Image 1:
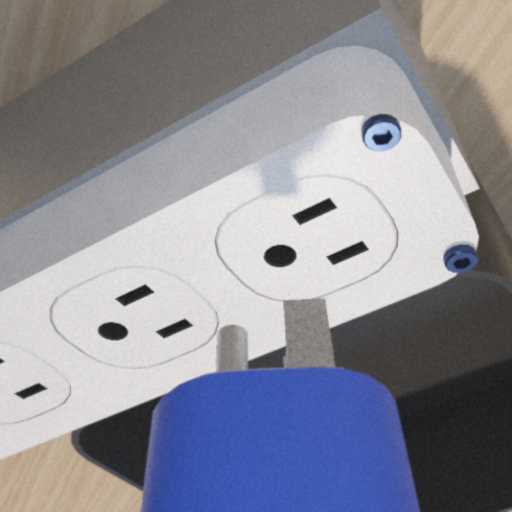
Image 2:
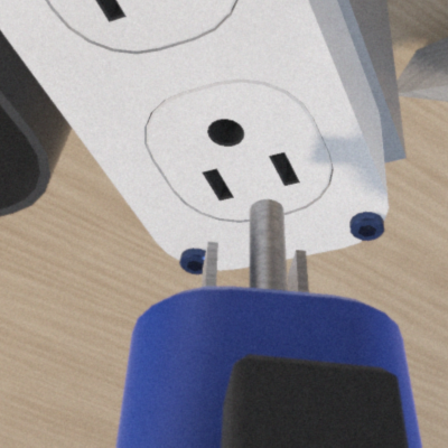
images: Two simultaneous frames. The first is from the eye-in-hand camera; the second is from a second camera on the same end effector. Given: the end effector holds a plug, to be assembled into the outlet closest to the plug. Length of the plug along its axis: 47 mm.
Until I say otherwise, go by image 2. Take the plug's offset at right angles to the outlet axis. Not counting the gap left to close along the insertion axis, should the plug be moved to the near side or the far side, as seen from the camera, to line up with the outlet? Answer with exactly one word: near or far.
far
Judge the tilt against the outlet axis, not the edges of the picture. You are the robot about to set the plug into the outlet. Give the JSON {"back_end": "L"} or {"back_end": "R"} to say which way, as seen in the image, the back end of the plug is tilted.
{"back_end": "R"}
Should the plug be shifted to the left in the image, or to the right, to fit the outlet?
It should be shifted to the left.
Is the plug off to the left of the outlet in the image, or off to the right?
It's off to the right.
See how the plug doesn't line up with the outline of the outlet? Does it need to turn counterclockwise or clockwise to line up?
counterclockwise
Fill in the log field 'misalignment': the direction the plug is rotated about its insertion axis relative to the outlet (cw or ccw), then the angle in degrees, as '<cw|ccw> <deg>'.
cw 31
